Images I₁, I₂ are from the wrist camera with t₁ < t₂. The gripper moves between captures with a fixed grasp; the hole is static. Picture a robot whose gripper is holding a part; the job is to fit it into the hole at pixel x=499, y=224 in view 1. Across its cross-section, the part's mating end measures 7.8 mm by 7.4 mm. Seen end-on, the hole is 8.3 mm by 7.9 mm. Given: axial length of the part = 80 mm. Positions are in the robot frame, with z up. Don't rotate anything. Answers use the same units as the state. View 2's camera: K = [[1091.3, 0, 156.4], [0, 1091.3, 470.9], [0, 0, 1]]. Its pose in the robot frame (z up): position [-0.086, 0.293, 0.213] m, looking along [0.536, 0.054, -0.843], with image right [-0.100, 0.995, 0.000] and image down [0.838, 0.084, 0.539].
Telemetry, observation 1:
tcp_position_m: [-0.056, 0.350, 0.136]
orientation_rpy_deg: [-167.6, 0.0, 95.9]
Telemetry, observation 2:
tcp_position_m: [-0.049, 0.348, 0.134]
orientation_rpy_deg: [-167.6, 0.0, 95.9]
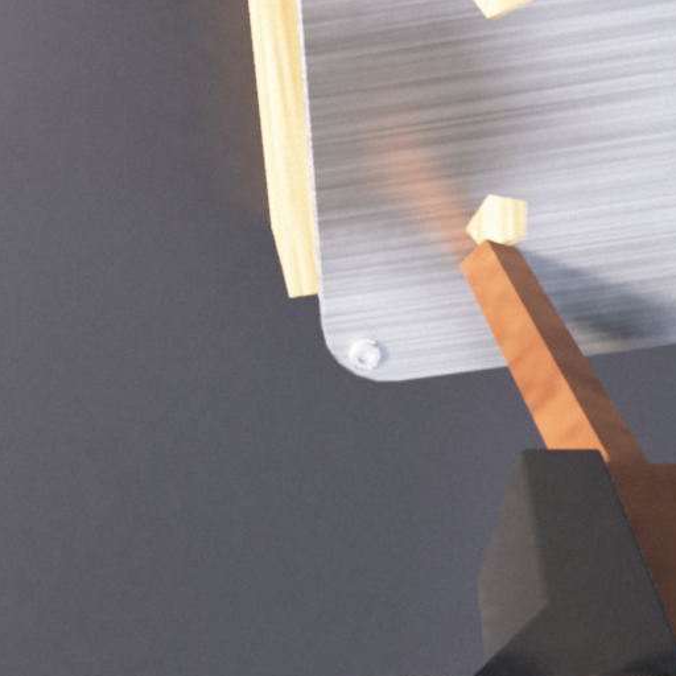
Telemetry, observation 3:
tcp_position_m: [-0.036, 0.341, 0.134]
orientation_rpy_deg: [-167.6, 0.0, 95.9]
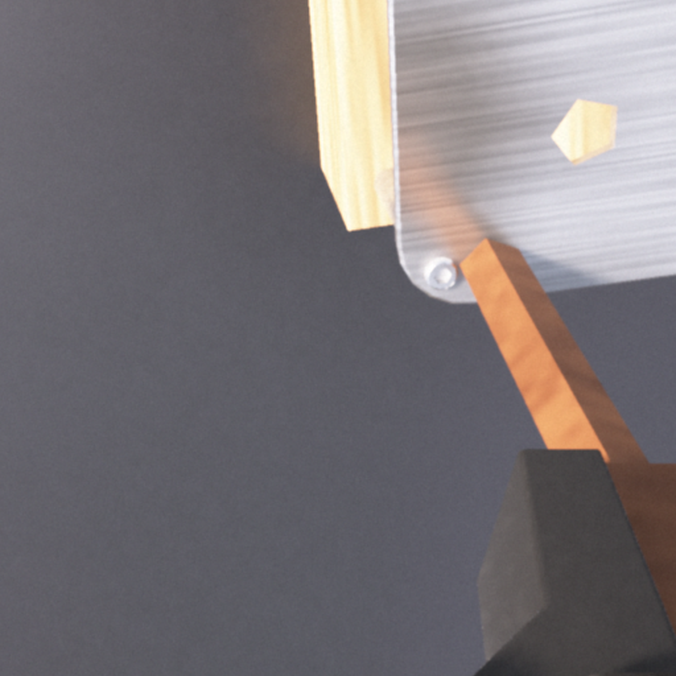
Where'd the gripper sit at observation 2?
[-0.049, 0.348, 0.134]

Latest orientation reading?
[-167.6, 0.0, 95.9]
